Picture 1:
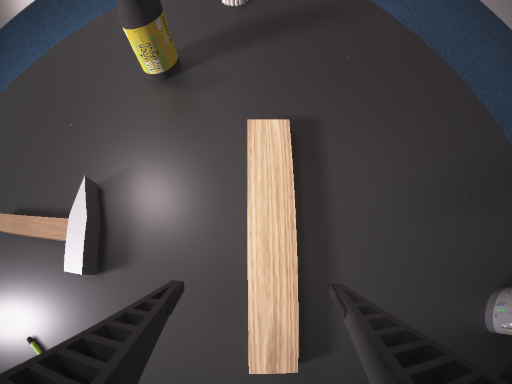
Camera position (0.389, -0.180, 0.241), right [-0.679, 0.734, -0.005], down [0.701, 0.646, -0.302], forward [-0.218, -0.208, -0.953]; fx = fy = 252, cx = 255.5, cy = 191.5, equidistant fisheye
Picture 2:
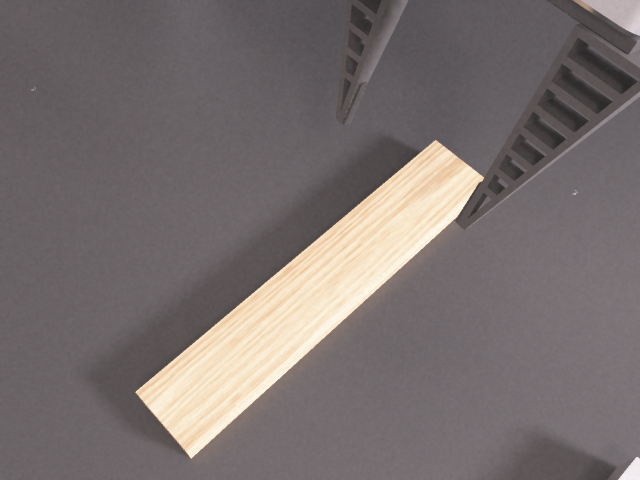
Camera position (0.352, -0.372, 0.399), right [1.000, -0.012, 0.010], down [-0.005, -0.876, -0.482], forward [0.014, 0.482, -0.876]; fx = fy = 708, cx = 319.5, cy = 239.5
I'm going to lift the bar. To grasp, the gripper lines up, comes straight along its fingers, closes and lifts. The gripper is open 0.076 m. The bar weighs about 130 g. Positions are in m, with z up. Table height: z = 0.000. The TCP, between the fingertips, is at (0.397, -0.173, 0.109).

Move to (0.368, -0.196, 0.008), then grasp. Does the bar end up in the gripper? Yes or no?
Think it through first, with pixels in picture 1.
Open fingertips: (219, 240) and (300, 241)
Their height above the table: 0.008 m
Way in: clear.
The fingers overlap it by 0.014 m from their tips.
Width at the pads: 0.043 m
Once gripped, the pads press on it head-on.
Weight: about 130 g
Center of mass: (271, 241)
The pads can hold that.
Answer: Yes

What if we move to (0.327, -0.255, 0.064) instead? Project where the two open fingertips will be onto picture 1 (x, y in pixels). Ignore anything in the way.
(194, 144) and (288, 144)

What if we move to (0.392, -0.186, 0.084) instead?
(186, 263) and (307, 266)

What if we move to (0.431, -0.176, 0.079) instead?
(161, 313) and (277, 321)

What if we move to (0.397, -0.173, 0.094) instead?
(191, 284) and (322, 286)
